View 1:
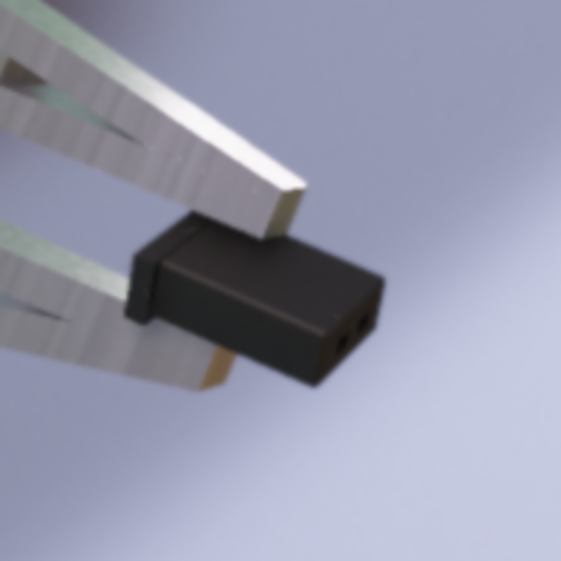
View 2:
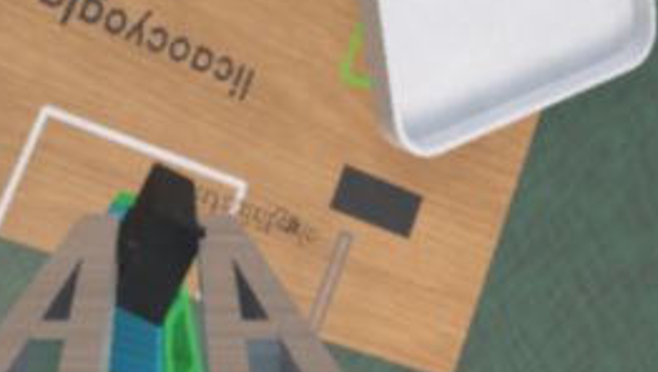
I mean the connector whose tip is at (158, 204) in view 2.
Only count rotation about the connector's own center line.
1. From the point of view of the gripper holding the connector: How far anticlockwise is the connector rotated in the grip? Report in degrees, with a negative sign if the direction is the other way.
-26
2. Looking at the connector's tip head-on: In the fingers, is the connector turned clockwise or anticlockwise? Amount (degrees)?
26 degrees anticlockwise
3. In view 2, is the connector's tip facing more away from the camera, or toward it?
Away
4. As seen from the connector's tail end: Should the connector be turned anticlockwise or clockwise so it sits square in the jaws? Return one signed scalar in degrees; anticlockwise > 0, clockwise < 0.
26
